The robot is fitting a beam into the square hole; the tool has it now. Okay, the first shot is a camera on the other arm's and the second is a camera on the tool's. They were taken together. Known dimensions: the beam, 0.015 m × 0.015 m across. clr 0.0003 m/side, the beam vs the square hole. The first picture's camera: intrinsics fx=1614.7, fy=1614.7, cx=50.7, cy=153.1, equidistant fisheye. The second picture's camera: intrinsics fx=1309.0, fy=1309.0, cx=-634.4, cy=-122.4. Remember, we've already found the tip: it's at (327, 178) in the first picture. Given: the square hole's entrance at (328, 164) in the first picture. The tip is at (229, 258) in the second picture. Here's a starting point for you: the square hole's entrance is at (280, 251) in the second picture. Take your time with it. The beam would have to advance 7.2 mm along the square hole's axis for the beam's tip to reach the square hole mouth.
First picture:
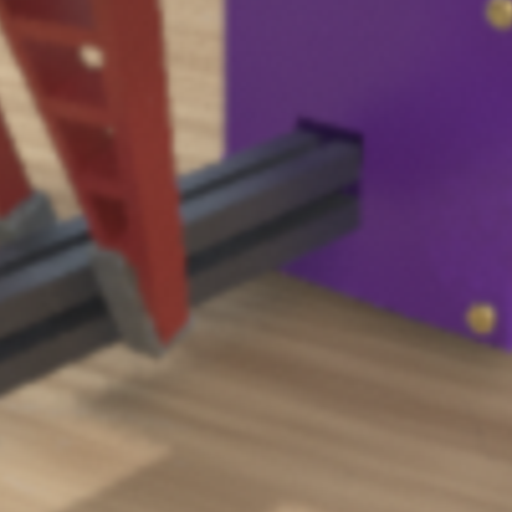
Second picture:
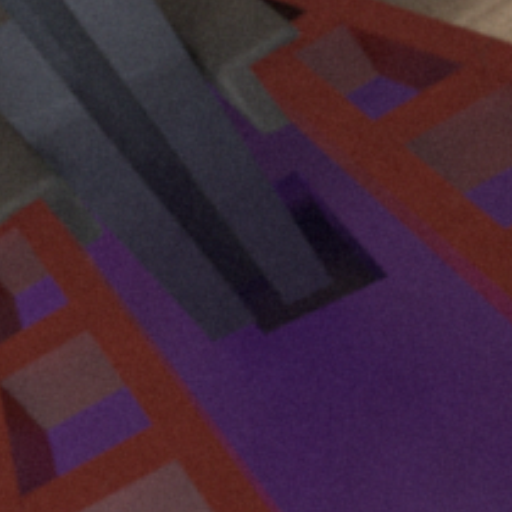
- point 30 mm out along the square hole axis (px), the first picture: (220, 210)
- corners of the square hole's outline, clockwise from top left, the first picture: (295, 114), (363, 133), (360, 214), (294, 193)
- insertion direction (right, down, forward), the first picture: [0.73, -0.26, 0.63]
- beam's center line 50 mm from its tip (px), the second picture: (116, 113)
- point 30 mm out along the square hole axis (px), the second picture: (226, 172)
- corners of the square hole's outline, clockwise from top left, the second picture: (183, 228), (297, 170), (388, 276), (263, 335)
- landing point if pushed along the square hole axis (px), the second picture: (242, 275)
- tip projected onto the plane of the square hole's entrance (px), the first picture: (351, 168)
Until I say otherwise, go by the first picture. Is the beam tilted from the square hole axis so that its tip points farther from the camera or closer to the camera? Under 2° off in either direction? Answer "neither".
neither
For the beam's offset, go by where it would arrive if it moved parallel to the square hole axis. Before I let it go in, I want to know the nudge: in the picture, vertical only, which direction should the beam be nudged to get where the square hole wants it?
Up
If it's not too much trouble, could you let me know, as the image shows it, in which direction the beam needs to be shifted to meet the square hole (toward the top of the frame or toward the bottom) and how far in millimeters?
Toward the top of the frame, 2.4 mm
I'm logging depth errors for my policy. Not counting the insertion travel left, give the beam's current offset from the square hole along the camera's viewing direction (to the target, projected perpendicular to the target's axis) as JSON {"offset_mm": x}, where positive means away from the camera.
{"offset_mm": -4.9}
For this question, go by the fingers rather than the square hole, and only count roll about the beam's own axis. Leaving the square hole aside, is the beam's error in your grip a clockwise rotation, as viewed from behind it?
Yes
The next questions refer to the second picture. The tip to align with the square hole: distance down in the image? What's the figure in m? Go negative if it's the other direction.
-0.0019
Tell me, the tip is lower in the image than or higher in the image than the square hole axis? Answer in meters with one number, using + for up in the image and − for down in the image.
-0.0019
